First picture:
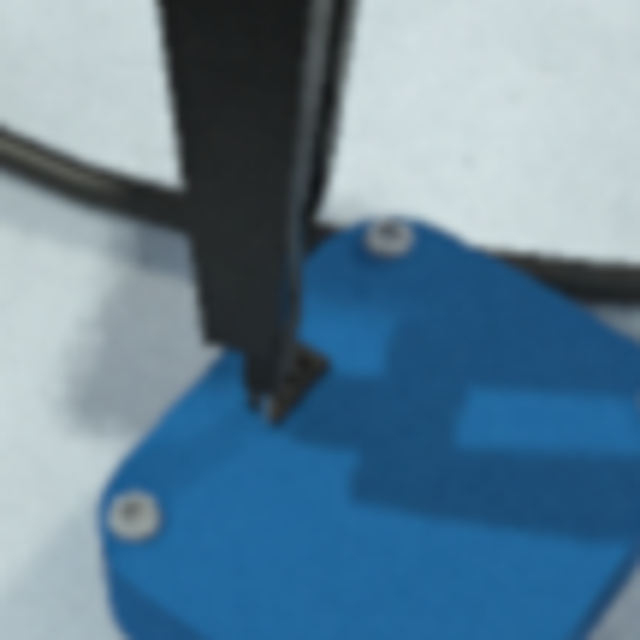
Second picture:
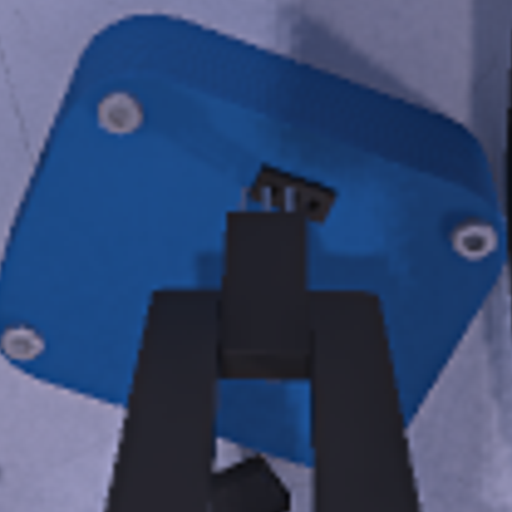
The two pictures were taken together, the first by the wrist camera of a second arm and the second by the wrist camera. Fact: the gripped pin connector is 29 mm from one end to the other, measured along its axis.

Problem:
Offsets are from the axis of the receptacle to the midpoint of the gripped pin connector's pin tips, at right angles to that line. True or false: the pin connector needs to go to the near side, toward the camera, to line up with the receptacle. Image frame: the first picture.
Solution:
False
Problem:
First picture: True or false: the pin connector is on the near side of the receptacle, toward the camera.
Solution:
True
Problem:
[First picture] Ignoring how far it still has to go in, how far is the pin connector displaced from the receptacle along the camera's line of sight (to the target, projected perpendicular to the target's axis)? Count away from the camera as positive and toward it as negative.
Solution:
-2.7 mm
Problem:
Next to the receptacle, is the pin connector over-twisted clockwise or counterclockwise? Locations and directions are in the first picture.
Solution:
counterclockwise
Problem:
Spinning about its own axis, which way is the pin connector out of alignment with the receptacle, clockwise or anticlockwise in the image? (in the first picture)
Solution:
It's out anticlockwise.
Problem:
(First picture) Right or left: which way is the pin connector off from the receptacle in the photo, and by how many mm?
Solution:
Left, 1.8 mm
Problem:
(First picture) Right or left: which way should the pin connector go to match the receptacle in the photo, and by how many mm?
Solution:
Right, 1.8 mm
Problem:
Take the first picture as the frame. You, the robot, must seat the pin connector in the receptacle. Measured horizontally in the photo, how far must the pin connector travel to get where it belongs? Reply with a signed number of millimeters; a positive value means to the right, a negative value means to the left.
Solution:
+1.8 mm
